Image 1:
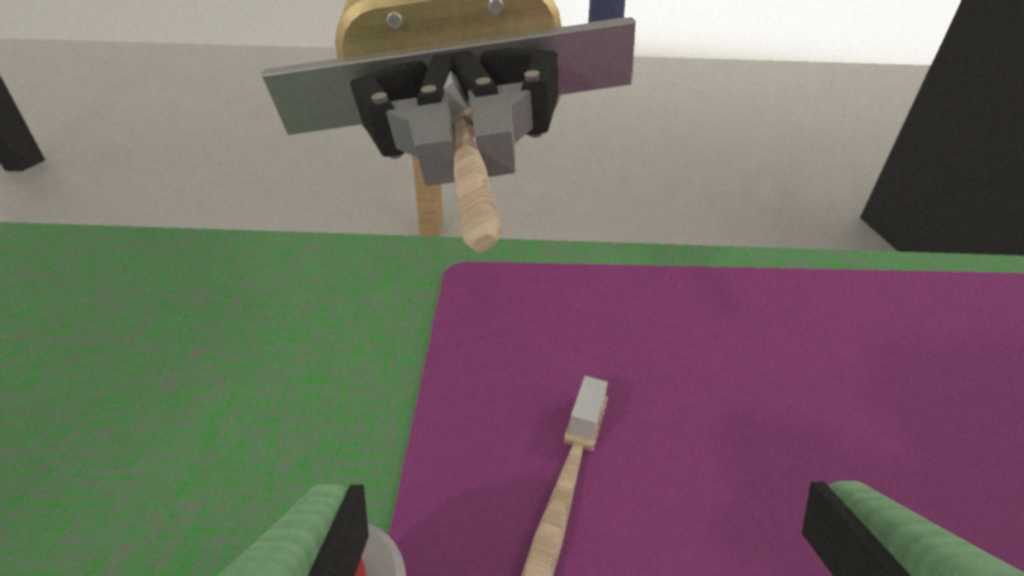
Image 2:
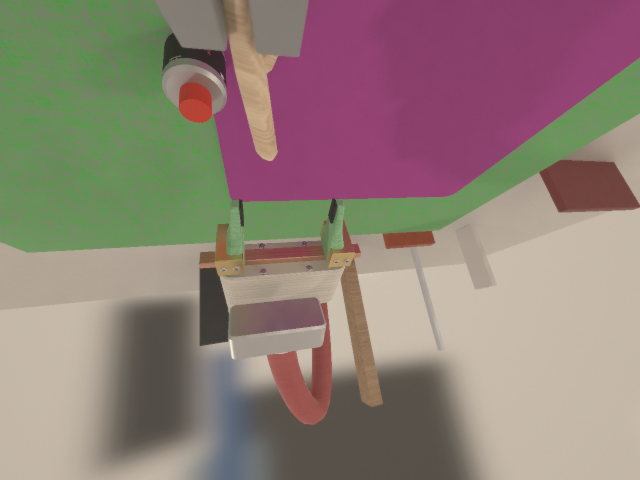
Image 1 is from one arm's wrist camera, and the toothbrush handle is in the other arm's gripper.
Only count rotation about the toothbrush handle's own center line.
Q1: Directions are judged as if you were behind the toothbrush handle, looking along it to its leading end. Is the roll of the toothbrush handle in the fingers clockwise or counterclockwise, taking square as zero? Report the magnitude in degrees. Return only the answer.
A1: 22° clockwise
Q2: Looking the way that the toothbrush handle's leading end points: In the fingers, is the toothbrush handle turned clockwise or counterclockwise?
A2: Clockwise
